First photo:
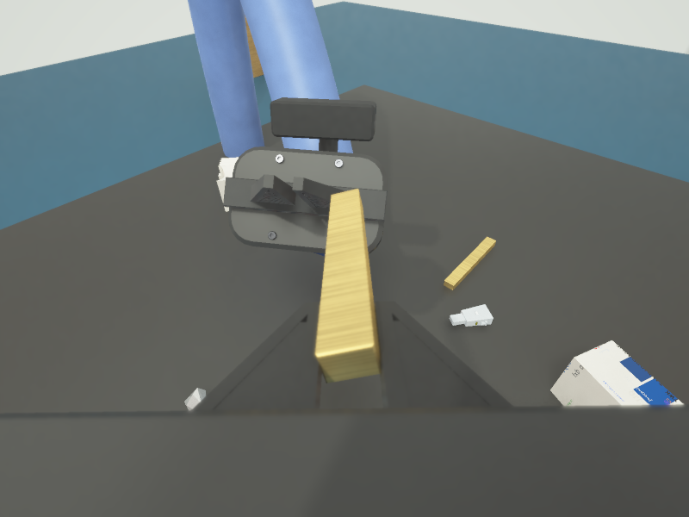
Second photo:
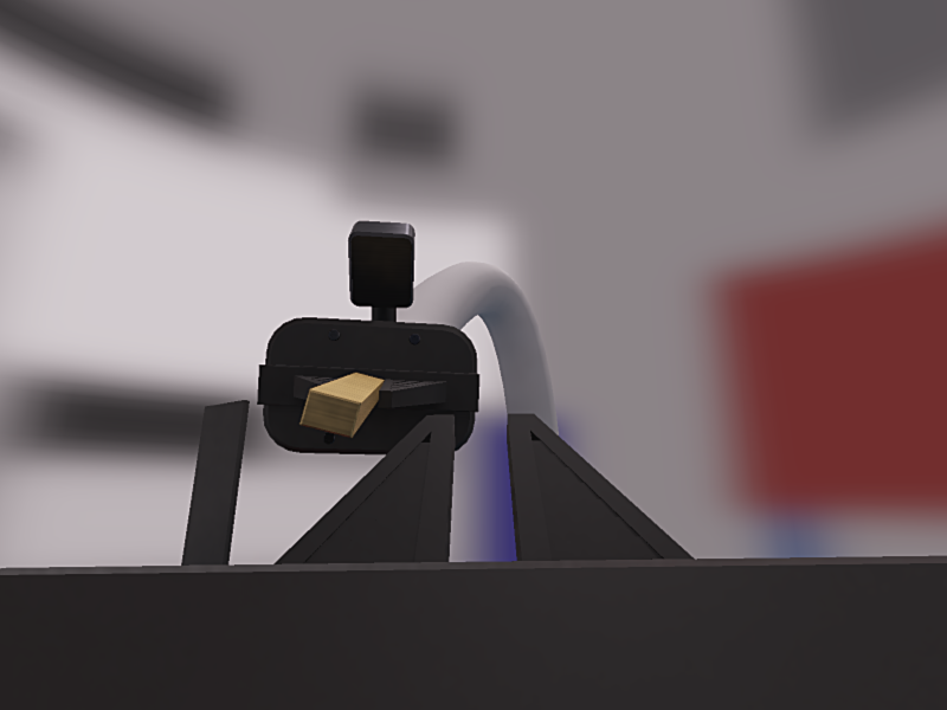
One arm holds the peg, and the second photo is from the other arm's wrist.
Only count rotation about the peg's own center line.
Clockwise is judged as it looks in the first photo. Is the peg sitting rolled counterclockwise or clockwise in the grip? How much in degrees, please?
Counterclockwise, 12.8°
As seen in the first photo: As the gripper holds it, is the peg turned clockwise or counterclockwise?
Counterclockwise
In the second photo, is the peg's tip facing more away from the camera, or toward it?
Toward
